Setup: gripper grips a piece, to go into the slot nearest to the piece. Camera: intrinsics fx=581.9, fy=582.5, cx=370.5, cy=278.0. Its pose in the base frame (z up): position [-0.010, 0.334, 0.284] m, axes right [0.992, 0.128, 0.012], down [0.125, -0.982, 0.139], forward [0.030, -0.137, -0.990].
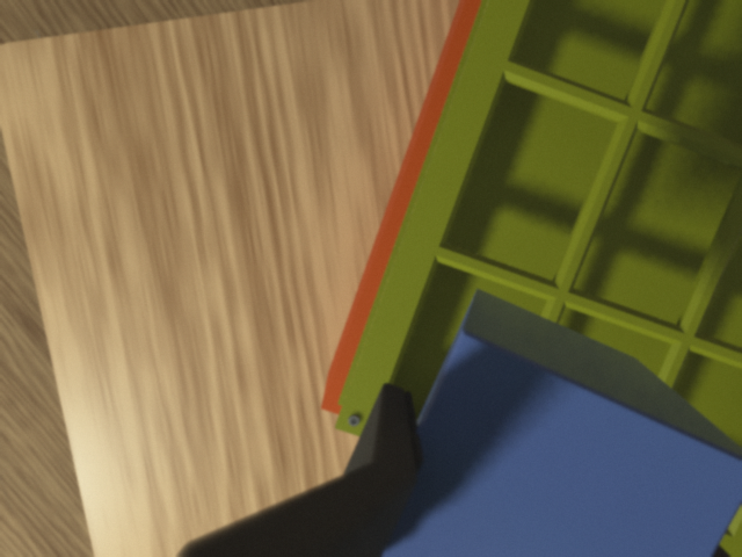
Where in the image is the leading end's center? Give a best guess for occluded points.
(505, 424)

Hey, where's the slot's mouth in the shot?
(464, 358)

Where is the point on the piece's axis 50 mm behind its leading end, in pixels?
(509, 514)

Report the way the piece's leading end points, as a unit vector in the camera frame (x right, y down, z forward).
[0.21, -0.07, 0.98]

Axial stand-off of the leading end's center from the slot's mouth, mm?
62 mm

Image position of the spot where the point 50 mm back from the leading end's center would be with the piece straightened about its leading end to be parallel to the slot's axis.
(575, 537)

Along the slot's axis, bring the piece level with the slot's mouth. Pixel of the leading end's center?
(464, 358)

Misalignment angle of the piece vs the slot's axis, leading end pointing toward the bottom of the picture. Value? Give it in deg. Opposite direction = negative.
4.1

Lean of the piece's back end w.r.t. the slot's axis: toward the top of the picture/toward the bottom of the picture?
Up

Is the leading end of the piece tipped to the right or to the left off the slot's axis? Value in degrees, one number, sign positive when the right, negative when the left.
12.8

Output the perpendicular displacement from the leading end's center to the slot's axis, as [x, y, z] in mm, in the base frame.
[0.2, 0.1, 0.0]

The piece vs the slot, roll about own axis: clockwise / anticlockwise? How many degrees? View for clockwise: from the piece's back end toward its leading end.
Clockwise, 3.4 degrees

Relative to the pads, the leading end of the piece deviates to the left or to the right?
Right

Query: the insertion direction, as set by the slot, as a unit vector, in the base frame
[0.00, 0.00, -1.00]

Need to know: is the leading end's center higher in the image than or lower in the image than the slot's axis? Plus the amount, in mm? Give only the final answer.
0 mm
